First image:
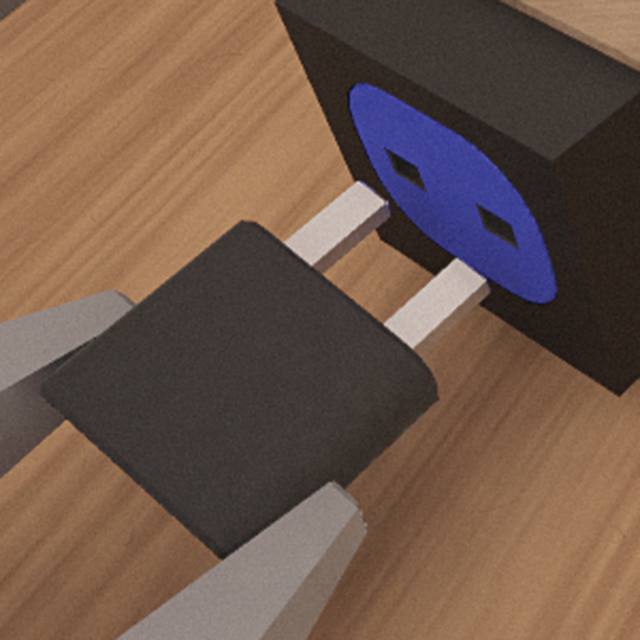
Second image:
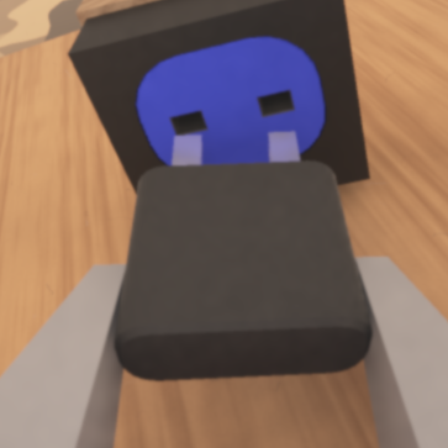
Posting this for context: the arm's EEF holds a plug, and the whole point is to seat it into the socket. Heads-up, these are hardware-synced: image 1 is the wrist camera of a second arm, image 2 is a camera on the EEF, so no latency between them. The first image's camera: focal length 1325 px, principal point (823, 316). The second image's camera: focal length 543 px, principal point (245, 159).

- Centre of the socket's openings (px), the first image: (450, 197)
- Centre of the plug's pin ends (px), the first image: (425, 234)
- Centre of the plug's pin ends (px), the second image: (235, 138)
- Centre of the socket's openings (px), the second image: (232, 113)
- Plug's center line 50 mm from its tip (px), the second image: (243, 326)
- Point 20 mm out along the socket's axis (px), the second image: (232, 163)
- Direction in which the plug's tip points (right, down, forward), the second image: [-0.04, -0.66, 0.75]
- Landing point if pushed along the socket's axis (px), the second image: (234, 124)
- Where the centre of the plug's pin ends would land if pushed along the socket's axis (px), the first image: (455, 211)
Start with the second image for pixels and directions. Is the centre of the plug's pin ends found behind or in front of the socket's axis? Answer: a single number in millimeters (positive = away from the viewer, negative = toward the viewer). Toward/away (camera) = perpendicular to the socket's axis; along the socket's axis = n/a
3
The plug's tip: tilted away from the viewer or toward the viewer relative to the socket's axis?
Toward
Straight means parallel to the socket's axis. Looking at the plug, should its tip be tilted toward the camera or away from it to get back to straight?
away
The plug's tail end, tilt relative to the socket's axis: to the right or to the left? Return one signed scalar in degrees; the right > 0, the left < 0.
1
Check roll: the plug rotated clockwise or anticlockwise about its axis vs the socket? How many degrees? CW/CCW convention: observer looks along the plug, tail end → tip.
Clockwise, 13°
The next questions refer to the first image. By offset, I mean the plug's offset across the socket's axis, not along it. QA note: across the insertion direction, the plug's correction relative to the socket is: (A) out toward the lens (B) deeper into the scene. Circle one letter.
A
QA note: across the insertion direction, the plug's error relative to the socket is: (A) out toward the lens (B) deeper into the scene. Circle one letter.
B
